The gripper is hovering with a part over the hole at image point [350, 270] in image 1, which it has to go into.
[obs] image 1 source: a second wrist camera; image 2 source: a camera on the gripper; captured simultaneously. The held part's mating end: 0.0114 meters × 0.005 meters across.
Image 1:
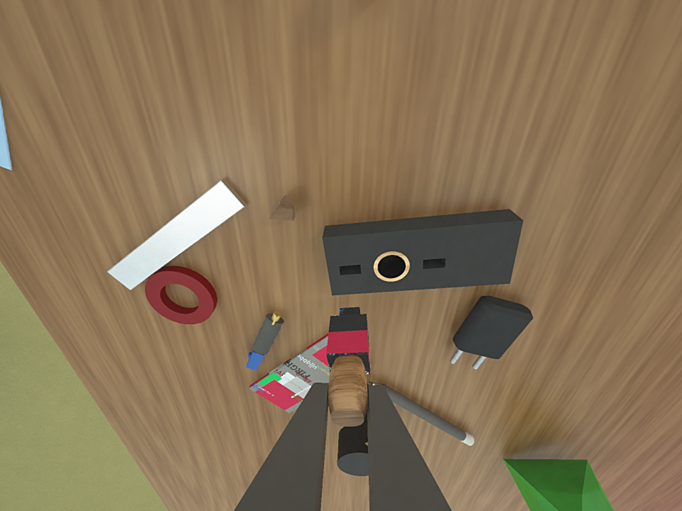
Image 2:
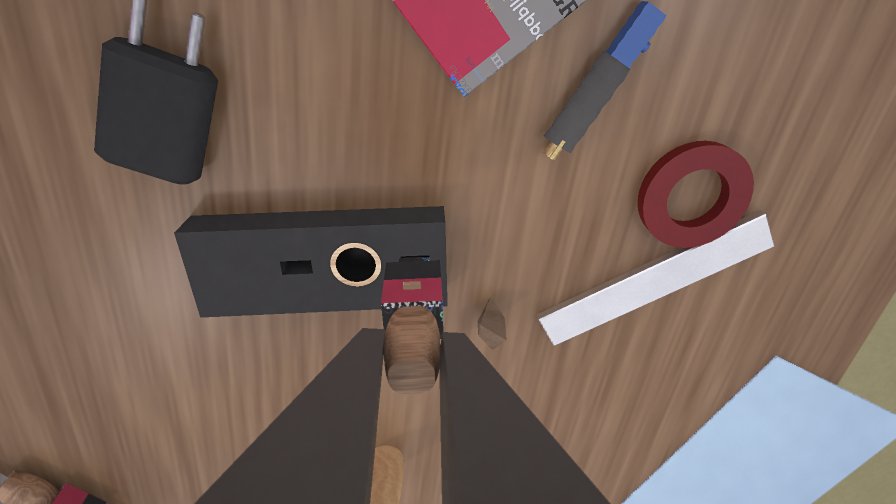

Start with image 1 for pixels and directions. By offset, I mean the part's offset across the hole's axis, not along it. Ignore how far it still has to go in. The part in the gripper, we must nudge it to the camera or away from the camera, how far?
To the camera, 12.8 mm.
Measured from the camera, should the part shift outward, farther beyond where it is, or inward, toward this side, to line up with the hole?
Inward
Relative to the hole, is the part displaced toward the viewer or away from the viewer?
Away from the viewer
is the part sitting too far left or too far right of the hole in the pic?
too far right
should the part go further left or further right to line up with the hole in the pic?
further left
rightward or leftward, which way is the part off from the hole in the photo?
rightward
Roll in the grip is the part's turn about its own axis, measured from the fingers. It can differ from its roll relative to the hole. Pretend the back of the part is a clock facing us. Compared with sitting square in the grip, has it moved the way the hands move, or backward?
It has moved backward, 7°.
